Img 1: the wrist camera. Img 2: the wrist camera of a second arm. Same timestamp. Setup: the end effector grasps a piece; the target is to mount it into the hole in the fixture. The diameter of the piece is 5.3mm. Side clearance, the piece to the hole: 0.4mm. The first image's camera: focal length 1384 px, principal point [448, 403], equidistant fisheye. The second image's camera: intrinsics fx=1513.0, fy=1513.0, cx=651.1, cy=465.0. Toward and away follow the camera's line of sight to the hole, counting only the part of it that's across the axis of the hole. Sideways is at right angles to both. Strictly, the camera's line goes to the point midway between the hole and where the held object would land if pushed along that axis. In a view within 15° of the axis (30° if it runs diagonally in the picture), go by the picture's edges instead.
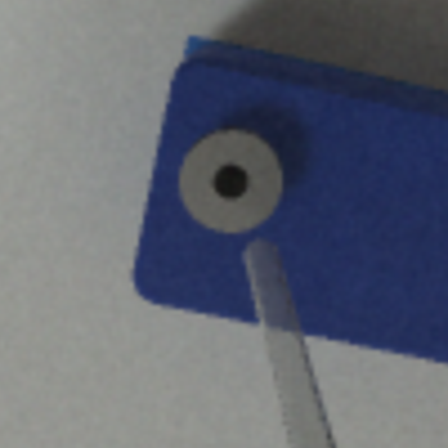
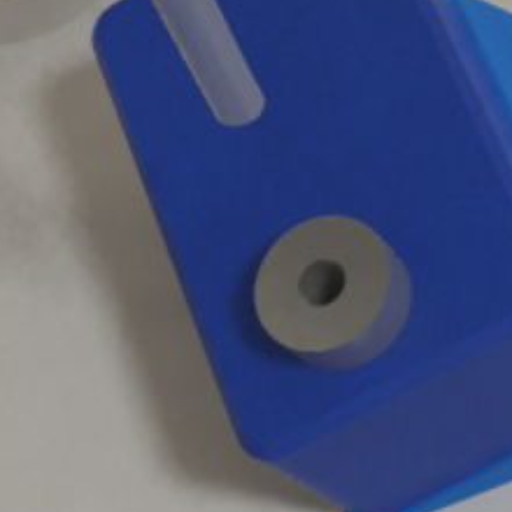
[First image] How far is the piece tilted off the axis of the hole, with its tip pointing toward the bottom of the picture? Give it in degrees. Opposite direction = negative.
-13
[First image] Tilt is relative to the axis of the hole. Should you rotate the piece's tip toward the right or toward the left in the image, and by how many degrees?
Toward the right, 7°
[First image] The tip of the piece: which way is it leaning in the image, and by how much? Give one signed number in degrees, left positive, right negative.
7°
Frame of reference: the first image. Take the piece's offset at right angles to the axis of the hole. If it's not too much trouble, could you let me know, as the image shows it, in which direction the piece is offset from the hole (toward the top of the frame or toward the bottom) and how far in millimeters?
Toward the bottom of the frame, 7.4 mm
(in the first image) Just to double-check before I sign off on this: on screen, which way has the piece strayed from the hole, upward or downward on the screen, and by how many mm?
Downward, 7.4 mm
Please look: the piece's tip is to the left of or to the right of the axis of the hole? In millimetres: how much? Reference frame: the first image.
right, 5.5 mm
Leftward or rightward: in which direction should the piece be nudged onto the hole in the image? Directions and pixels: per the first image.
Leftward
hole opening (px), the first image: [230, 181]
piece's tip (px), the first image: [261, 254]
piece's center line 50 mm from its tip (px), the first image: [306, 424]
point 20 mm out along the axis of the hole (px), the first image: [225, 201]
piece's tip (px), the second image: [239, 107]
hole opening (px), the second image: [321, 282]
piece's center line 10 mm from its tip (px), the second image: [203, 37]
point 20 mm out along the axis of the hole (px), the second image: [240, 211]
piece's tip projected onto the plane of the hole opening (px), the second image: [344, 212]
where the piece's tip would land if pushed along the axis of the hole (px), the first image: [264, 223]
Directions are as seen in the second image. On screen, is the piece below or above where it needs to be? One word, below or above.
above
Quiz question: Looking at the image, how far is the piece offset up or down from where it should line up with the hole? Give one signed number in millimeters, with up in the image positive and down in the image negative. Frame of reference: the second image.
+8.0 mm
